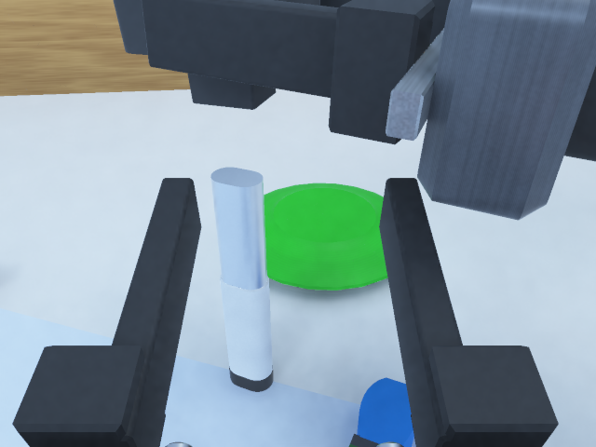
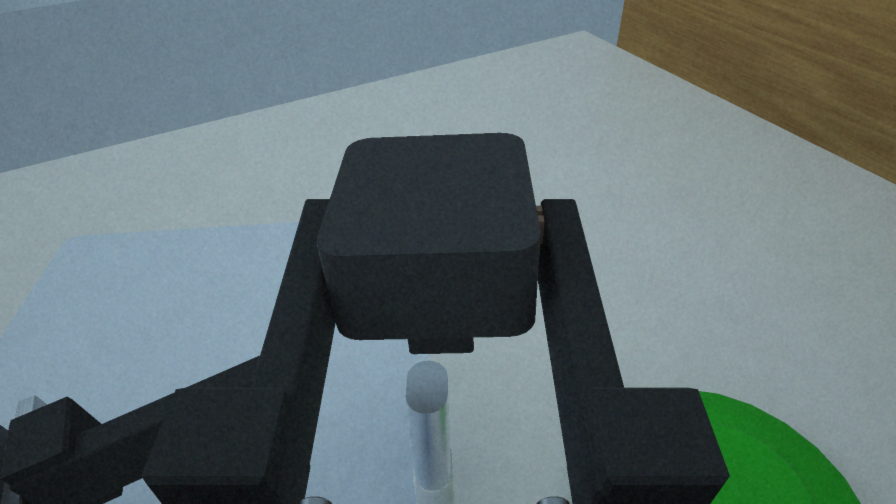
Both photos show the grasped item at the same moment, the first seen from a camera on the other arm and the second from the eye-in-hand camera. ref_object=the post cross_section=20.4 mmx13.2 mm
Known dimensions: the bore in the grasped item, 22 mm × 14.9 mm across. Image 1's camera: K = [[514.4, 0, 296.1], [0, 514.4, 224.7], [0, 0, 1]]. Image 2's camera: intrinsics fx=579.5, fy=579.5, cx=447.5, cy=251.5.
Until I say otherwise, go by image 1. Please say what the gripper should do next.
Swing the grasped item's rear end 3.4° right, pivoting on its lower end. Shift the grasped item 0.1 cm left and 0.6 cm toward the camera. Then guide it straight on.
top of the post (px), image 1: [236, 176]
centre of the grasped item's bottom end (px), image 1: [234, 97]
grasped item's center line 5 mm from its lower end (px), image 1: [233, 83]
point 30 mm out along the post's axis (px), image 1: [231, 99]
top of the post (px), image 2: [427, 386]
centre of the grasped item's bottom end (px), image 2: [442, 321]
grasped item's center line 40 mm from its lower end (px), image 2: [433, 206]
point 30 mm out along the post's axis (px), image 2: [422, 322]
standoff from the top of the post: 2.8 cm
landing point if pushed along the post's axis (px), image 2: [444, 381]
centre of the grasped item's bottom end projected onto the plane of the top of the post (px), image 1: [239, 169]
